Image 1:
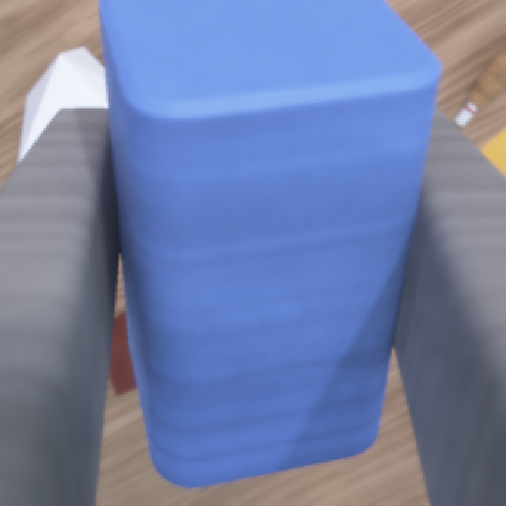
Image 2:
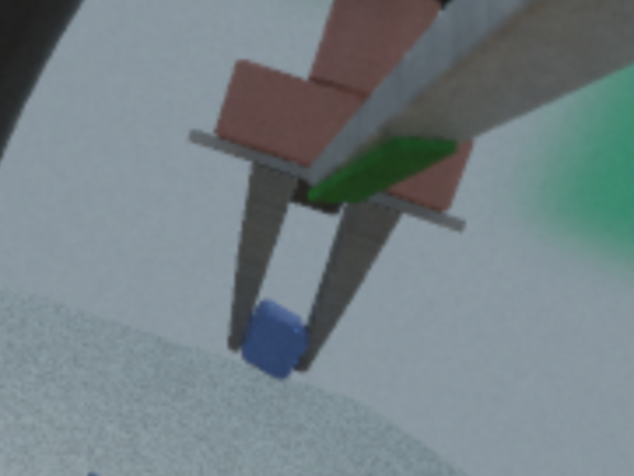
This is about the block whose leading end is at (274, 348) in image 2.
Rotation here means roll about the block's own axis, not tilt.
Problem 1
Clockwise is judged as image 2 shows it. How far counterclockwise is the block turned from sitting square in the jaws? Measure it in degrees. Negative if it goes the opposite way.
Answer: -12.1

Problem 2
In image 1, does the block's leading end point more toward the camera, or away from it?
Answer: Away
